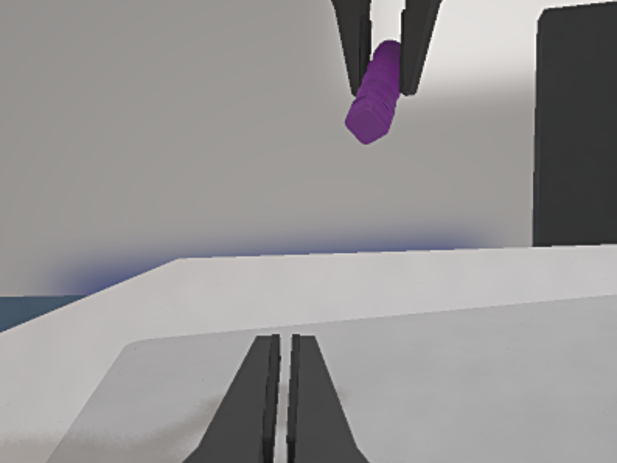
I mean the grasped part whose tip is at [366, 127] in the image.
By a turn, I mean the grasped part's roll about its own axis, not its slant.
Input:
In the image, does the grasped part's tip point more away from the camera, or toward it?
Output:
Toward
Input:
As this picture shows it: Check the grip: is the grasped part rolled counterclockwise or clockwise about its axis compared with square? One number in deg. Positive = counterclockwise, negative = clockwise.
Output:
25.9
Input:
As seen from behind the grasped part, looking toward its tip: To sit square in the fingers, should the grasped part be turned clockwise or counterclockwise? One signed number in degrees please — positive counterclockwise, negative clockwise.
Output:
25.9
